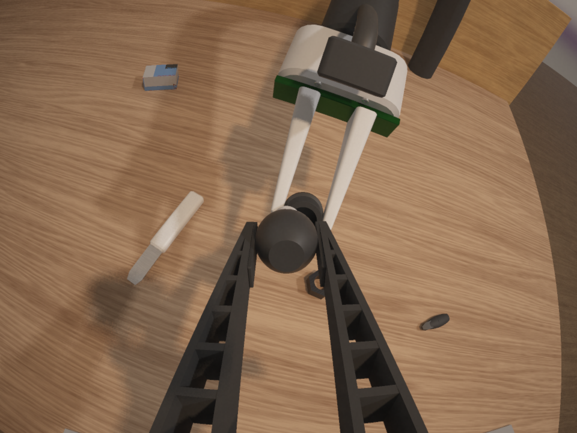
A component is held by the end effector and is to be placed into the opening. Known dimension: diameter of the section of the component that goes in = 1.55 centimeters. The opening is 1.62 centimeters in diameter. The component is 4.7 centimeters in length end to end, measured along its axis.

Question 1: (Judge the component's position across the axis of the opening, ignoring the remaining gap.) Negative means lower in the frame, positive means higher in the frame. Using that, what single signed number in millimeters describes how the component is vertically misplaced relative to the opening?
+3.0 mm
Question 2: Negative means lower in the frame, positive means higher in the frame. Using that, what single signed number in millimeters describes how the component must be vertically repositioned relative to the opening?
-3.0 mm
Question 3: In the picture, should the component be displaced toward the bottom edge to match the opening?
Yes
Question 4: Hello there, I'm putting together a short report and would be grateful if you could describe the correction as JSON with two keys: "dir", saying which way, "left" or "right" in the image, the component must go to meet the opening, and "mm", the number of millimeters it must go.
{"dir": "right", "mm": 9.4}
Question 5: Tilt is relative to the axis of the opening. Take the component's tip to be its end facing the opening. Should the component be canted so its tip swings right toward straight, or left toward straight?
Right
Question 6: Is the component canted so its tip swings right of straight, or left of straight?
Left
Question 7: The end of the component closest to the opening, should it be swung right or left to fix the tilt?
It should be swung right.
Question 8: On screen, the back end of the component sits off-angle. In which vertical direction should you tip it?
Up
